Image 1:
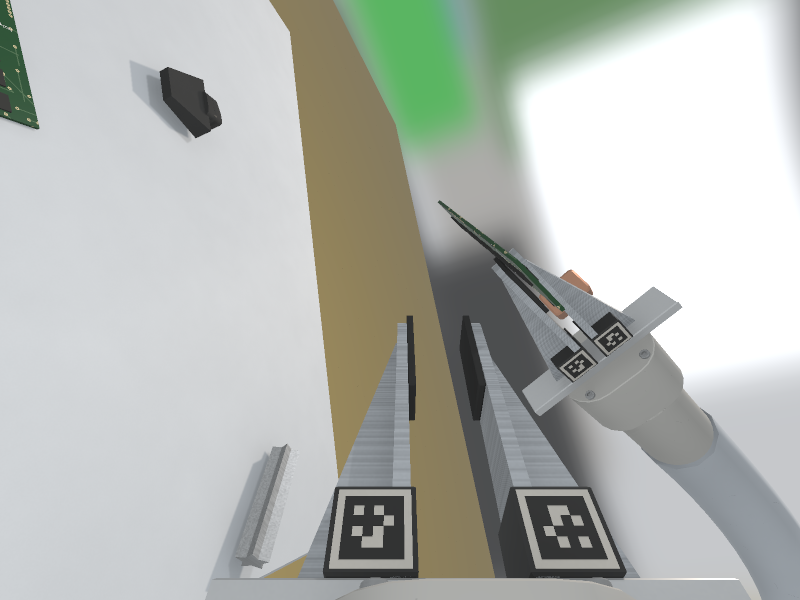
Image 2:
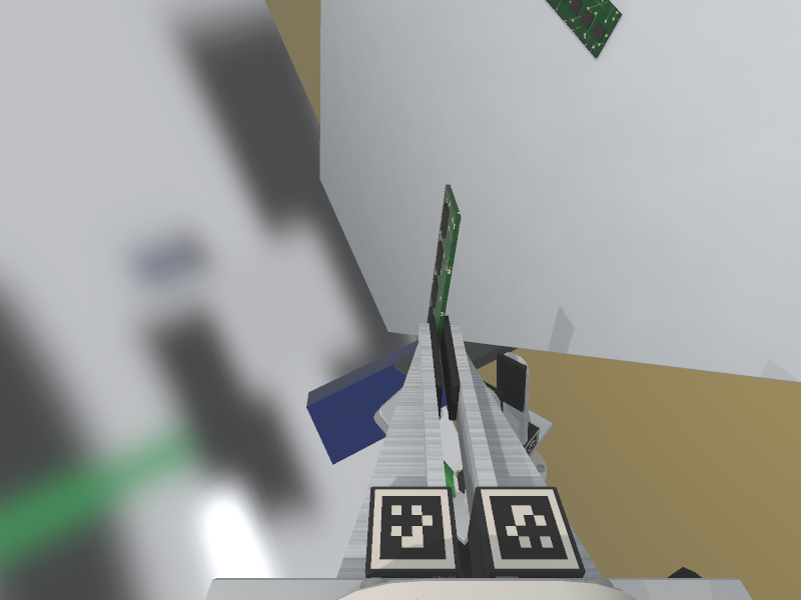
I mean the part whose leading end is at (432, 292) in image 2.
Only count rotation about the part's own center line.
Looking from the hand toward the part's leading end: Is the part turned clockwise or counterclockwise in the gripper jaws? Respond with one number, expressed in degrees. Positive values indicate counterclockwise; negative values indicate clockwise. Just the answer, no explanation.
-4

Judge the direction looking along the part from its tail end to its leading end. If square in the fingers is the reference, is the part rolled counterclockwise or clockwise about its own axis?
Clockwise

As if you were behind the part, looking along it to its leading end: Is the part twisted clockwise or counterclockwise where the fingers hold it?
Clockwise
